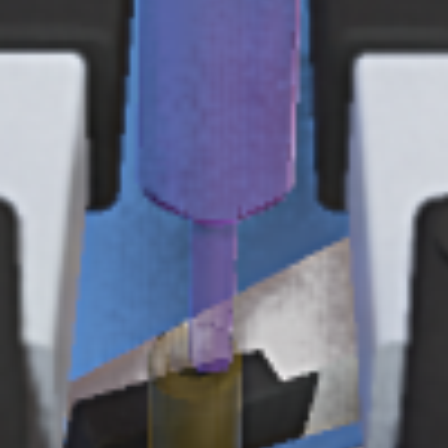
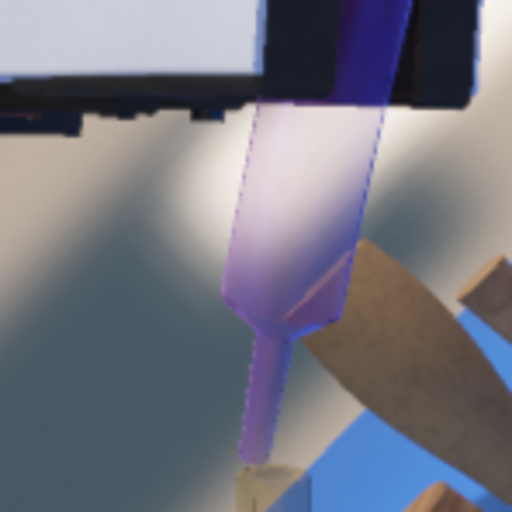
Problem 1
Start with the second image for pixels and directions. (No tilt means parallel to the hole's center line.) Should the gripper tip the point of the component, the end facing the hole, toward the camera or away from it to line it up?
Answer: Toward the camera
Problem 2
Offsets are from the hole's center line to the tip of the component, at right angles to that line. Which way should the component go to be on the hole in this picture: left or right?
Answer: right
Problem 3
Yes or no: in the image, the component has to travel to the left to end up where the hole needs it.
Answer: No
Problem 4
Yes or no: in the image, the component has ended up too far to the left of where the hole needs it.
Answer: Yes
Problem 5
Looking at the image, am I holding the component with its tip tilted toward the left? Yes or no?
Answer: Yes
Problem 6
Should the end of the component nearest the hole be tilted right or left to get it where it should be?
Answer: right
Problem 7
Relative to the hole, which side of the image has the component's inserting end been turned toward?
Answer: Left
